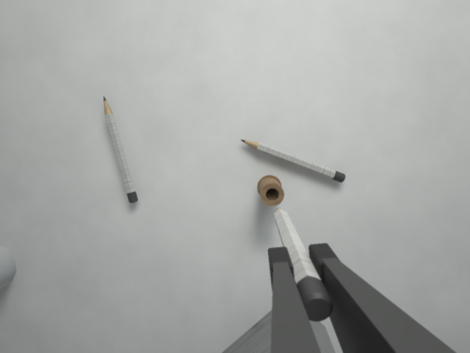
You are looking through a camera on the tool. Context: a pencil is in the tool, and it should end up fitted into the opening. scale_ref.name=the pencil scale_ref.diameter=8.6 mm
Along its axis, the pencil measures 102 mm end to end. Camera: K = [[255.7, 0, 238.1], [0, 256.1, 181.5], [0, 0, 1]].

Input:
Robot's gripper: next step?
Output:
It's lined up and straight, so guide it straight in.
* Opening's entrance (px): [272, 194]
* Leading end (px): [277, 208]
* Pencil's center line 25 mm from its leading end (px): [282, 220]
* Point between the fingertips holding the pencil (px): [299, 265]
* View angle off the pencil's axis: 16 deg
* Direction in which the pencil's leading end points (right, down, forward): [0.05, -0.16, 0.99]
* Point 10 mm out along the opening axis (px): [273, 197]
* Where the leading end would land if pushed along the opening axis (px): [272, 194]
